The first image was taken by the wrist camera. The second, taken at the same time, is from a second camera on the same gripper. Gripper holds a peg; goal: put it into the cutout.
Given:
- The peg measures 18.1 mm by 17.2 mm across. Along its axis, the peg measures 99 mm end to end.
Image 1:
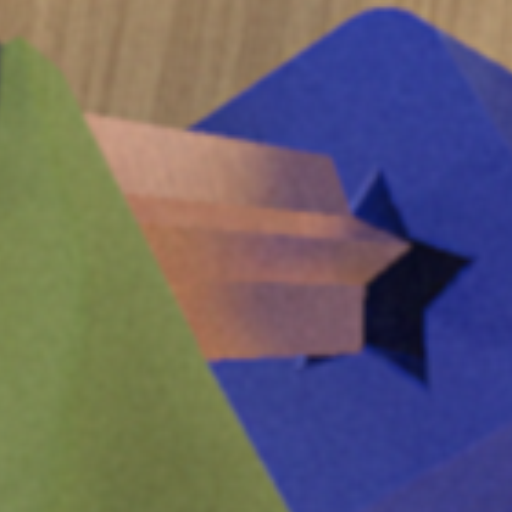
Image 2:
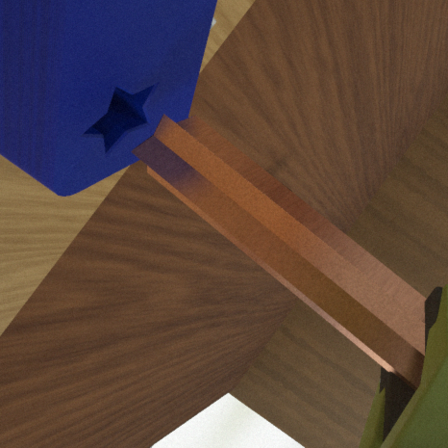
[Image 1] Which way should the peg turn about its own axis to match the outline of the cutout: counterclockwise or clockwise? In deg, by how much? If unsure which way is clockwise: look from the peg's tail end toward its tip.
counterclockwise, 5°
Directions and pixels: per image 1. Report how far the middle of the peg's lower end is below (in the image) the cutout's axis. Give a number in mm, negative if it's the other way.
-1.0
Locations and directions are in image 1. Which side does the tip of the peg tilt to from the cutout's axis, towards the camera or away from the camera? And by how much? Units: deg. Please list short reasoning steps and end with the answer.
Tip at [319, 256]
30 mm back along its center line: [185, 247]
If it were straight, that would be at [174, 211]
The difference has a component of 18.8 px towards the camera
At about 10.49 px/mm, that's 18.8 / 10.49 = 1.8 mm
Its tail end leans asin(1.8 / 30) = 3° that way, so its tip points away from the camera
So: away, 3°
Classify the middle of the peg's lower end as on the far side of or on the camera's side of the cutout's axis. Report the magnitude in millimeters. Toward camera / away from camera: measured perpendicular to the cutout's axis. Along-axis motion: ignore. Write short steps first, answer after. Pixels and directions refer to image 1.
Image 1: tip at [319, 256], cutout at [368, 281]
Image 2: tip at [163, 139], cutout at [124, 117]
Let g be the gap along the axis, d the offset away from image 1's camera, and s the offset downward in image 1
s ≈ -1.0 mm
In image 1 it looks 5.0 mm out along the axis: 0.39 g + 0.92 d + 0.01 s = 5.0
In image 2 it looks 9.5 mm out along the axis: 0.87 g - 0.03 d - 0.49 s = 9.5
Solving: g = 10.4 mm, d = 1.0 mm
So: far side, 1.0 mm
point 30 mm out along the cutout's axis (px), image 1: [236, 242]
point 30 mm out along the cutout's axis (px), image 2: [225, 188]
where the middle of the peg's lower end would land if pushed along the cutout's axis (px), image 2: [129, 115]
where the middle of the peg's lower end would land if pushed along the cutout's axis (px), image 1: [361, 269]
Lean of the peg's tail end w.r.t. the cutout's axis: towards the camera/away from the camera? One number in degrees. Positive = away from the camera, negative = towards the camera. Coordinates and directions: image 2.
-5
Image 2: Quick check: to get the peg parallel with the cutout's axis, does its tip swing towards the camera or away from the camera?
towards
